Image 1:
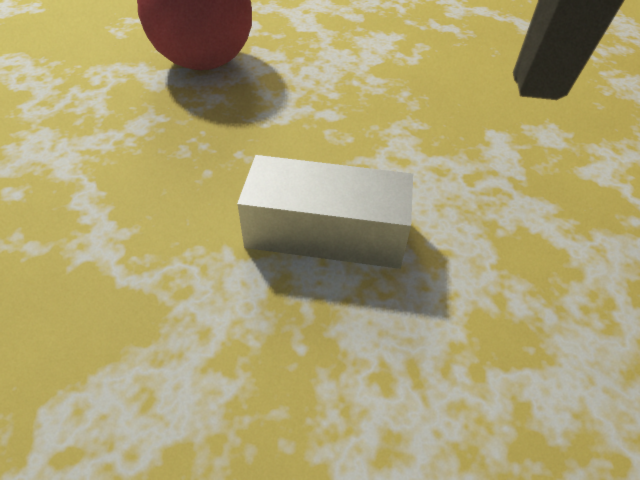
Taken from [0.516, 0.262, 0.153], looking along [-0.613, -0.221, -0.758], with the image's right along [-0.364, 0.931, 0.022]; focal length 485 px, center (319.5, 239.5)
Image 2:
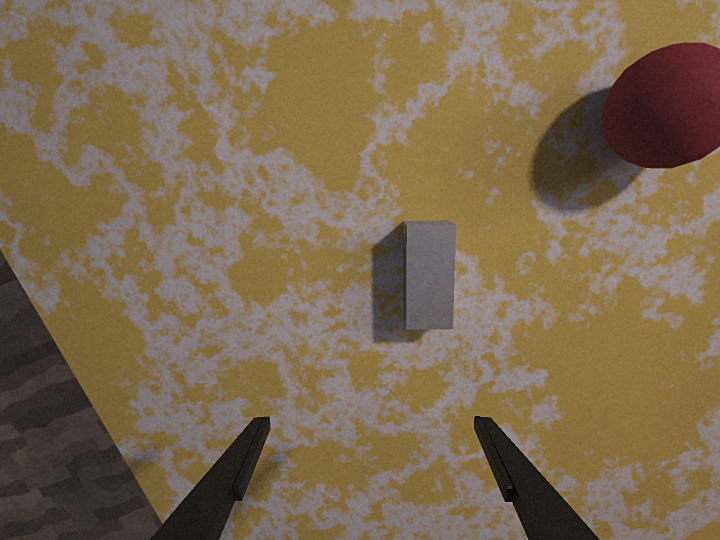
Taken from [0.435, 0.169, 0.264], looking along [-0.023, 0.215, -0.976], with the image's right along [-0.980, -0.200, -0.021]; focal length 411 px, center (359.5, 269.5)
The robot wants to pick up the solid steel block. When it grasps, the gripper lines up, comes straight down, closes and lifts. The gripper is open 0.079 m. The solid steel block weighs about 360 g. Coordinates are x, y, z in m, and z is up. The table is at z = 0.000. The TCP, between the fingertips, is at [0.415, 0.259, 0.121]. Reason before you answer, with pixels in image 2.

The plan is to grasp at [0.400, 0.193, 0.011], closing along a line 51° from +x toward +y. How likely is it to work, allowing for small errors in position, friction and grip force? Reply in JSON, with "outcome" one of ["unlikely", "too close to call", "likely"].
Open fingertips: [366, 269] and [468, 188]
Their height above the table: 0.011 m
Way in: clear.
The fingers overlap it by 0.015 m from their tips.
They meet a corner or a slope.
That's too steep for friction to hold.
Answer: {"outcome": "unlikely"}
